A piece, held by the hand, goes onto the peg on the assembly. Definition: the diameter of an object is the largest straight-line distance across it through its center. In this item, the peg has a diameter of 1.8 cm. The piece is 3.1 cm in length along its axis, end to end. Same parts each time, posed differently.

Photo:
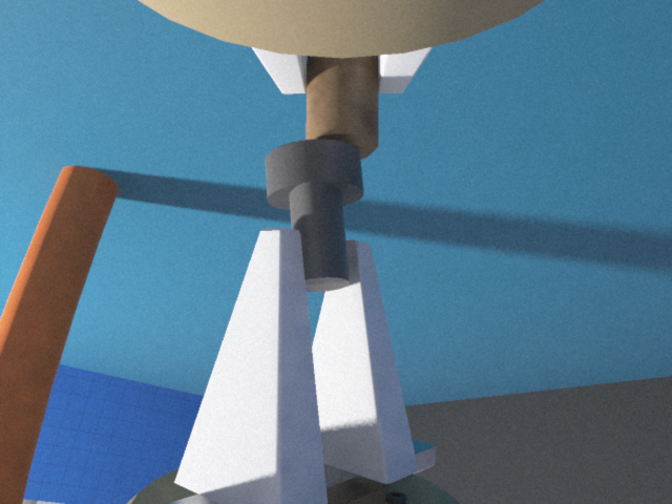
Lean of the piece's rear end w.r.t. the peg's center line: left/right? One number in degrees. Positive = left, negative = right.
-4.7
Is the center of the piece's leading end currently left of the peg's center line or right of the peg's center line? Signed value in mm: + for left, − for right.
7.2
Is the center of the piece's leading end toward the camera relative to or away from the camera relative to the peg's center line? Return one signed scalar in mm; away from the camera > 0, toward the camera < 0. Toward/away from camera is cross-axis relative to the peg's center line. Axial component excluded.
-2.3

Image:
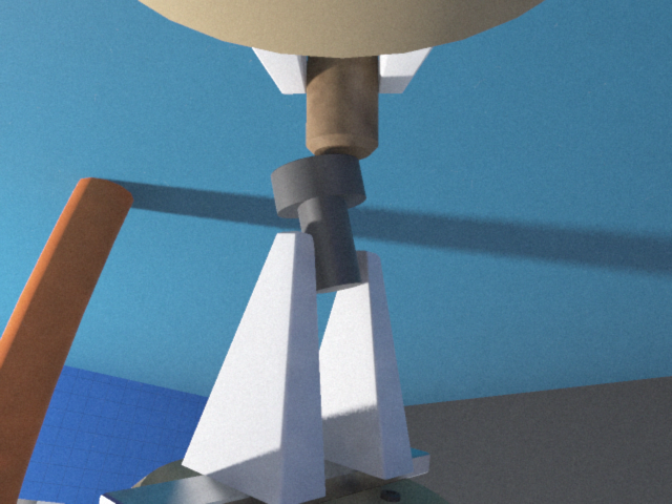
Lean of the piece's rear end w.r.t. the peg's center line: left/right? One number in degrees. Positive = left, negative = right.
-10.9
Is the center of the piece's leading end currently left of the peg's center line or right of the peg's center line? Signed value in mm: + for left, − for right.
6.9
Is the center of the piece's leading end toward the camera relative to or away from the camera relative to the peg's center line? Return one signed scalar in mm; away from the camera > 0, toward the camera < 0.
5.8

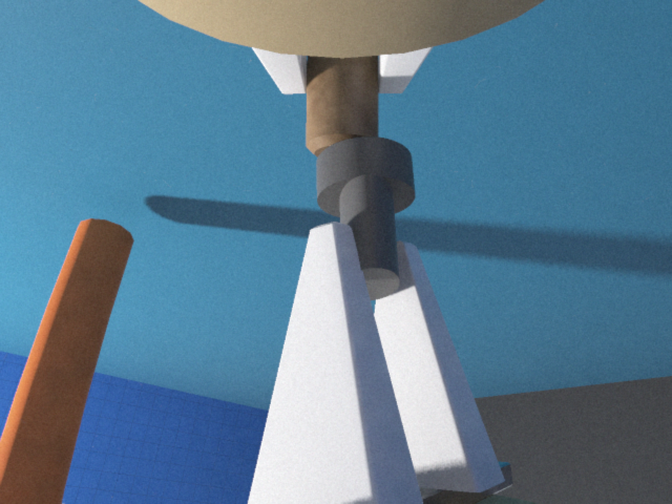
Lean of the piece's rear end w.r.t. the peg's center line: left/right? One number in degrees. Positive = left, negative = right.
-2.4
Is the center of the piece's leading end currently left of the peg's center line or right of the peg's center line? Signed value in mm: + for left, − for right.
-5.3
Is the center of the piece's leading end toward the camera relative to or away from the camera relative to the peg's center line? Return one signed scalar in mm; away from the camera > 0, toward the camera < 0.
-2.4

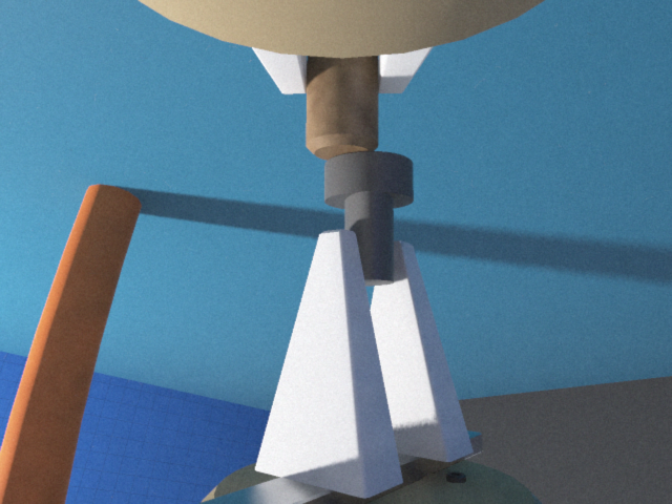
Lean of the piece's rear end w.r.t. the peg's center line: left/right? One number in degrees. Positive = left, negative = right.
0.0
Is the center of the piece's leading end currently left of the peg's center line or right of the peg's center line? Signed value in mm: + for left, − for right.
-6.7
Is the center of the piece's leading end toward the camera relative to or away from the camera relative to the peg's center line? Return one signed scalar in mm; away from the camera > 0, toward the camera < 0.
8.8
